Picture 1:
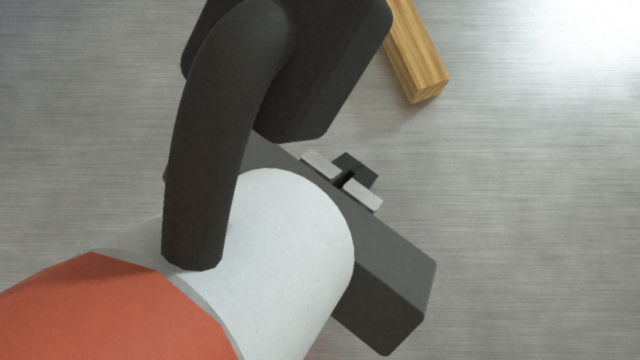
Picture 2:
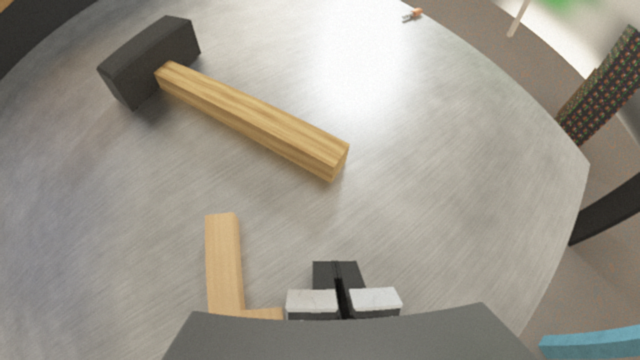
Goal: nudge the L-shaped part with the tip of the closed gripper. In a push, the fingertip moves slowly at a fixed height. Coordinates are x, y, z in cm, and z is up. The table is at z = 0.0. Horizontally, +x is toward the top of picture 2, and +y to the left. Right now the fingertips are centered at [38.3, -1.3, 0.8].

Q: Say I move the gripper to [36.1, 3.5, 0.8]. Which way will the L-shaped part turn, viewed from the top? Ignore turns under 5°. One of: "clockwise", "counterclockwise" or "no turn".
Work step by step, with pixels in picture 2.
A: The push goes from [333, 275] to [250, 308].
In picture 2, it goes mostly left.
The center of mass is at [232, 288].
The push's line passes below the center of mass.
Pushing left, below the center of mass, turns it clockwise.
Answer: clockwise

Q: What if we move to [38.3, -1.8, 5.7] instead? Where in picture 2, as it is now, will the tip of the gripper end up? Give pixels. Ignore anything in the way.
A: [356, 262]

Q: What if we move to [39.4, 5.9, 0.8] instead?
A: [216, 251]
